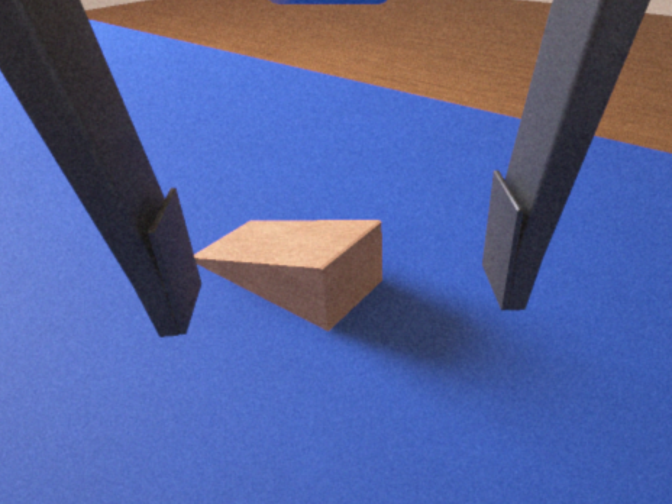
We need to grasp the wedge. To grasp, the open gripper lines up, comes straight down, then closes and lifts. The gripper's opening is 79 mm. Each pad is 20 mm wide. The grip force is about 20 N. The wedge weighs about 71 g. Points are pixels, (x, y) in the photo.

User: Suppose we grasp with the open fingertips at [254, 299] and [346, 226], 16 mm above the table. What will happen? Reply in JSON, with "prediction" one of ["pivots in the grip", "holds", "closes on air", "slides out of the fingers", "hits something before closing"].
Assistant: {"prediction": "holds"}
